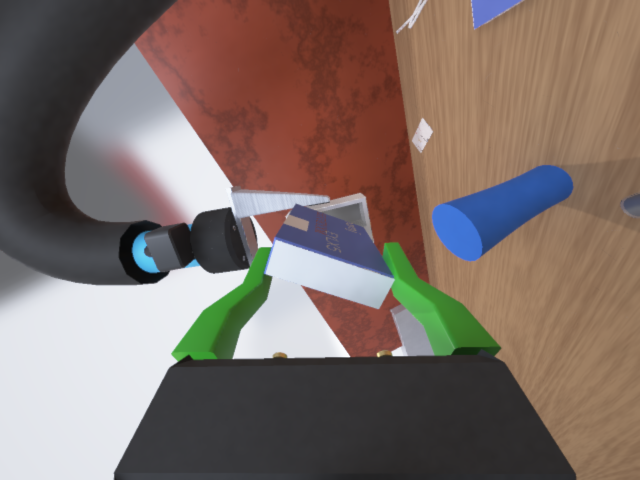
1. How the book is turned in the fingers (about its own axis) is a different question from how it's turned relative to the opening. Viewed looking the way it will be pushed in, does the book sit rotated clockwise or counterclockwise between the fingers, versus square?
clockwise
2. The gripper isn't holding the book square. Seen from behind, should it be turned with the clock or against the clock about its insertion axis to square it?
It should be turned against the clock.
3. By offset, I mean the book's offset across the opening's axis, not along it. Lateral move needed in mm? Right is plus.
3.5 mm
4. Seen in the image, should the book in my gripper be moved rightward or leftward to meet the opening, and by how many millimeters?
Rightward, 3.5 mm
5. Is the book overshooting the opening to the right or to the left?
left
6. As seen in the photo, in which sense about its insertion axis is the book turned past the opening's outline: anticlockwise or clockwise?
clockwise
